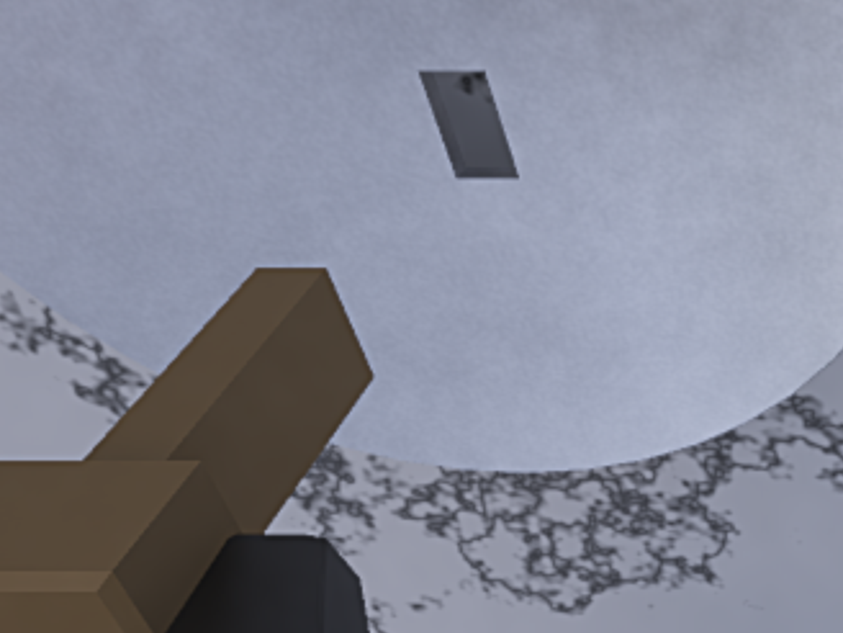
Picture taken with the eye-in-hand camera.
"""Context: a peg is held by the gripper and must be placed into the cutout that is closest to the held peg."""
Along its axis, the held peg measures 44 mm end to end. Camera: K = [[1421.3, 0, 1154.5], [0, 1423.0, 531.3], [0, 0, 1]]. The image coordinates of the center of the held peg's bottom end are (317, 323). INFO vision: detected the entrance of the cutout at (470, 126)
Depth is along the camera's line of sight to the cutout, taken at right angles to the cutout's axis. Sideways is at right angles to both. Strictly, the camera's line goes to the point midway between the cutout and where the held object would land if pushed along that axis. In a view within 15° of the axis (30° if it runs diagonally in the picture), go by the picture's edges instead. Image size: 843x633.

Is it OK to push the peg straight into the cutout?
Yes. It's lined up and straight, so slide it straight in.

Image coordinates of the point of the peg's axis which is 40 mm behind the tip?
(75, 627)

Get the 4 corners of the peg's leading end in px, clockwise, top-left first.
(256, 267), (326, 267), (374, 377), (309, 377)

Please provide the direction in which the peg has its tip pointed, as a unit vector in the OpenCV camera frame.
[0.00, -0.66, 0.75]

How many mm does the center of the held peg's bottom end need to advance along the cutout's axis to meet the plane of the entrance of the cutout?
40.5 mm

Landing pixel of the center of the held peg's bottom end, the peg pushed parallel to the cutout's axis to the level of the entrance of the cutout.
(472, 129)

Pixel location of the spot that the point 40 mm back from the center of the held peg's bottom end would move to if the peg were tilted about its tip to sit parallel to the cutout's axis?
(75, 627)
